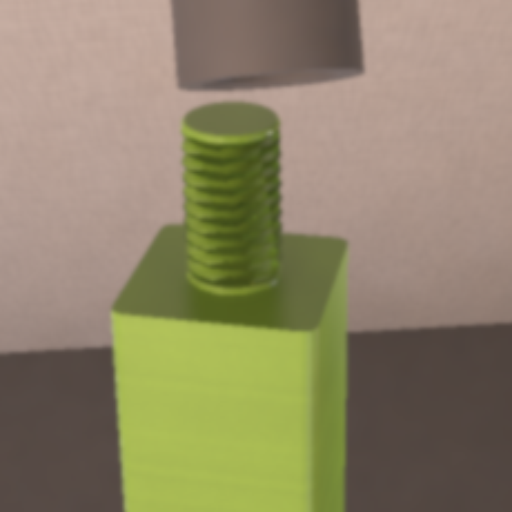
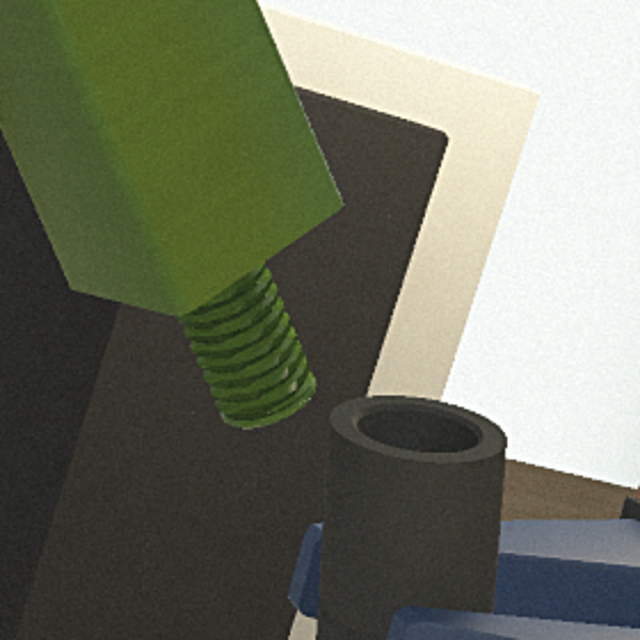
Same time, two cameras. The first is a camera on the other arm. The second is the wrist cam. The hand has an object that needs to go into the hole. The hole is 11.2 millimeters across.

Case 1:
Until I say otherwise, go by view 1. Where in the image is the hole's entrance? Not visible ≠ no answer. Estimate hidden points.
(270, 80)
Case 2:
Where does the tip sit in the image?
(230, 118)
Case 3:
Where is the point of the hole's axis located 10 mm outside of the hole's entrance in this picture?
(280, 194)
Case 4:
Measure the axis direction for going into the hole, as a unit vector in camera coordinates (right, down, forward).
[-0.08, -0.99, 0.07]
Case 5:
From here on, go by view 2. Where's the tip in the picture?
(269, 400)
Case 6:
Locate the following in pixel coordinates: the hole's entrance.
(417, 427)
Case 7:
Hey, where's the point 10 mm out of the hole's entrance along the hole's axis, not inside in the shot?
(424, 326)
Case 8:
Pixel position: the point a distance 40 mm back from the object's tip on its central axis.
(107, 24)
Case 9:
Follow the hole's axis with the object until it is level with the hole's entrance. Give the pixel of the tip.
(268, 421)
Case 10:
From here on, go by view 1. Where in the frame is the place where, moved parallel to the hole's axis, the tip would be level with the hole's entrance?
(228, 96)
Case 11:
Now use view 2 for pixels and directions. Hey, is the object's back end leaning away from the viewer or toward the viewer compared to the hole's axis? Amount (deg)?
toward, 10°
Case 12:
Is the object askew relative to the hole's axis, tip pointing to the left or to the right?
right
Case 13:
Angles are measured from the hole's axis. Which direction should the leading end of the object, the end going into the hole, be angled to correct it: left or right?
left
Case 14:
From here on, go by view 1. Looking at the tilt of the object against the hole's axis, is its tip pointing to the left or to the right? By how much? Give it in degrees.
right, 3°
